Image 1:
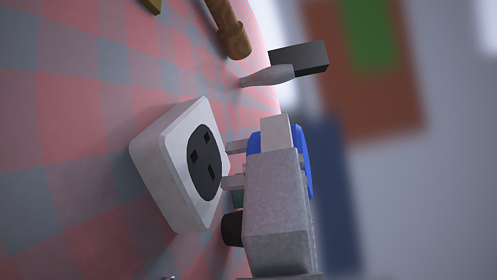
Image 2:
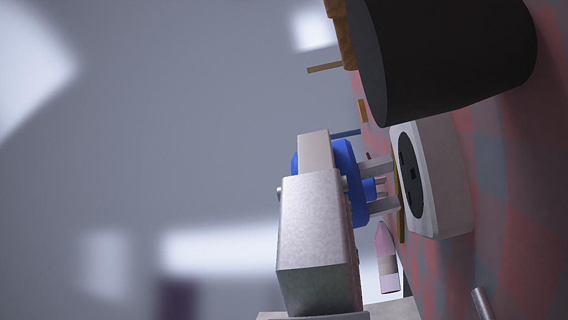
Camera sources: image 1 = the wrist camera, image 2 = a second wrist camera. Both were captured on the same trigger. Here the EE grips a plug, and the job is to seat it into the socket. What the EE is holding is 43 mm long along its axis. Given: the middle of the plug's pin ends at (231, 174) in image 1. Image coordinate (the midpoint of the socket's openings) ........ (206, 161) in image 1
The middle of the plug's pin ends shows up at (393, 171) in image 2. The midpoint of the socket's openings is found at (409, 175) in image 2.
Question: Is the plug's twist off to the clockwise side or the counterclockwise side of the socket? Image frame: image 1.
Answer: counterclockwise
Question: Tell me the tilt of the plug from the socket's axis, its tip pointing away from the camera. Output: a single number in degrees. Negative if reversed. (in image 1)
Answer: 4.5
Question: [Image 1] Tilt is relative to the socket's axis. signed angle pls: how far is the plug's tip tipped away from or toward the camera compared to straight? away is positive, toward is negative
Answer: +4.5°
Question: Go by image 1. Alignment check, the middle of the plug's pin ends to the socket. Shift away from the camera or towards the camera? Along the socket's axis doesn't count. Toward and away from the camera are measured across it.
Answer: Towards
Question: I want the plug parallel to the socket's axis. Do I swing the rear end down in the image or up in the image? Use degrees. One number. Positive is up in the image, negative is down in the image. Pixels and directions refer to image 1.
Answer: 0.8
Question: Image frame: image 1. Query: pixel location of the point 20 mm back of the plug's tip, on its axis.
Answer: (265, 169)
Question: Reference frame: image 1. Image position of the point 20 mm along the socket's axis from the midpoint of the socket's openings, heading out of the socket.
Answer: (241, 155)
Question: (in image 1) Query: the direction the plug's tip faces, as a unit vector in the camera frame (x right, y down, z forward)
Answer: [-0.94, 0.18, 0.30]
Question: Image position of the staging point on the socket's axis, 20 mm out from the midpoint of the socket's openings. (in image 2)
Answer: (372, 183)
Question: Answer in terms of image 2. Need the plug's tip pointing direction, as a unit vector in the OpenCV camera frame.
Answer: [0.94, -0.26, -0.23]
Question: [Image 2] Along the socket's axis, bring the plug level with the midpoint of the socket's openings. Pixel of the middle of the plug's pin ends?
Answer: (414, 167)
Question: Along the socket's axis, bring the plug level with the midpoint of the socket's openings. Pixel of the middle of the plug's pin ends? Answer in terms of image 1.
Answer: (214, 176)
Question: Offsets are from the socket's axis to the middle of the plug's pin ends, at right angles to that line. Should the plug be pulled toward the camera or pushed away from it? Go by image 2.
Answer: pushed
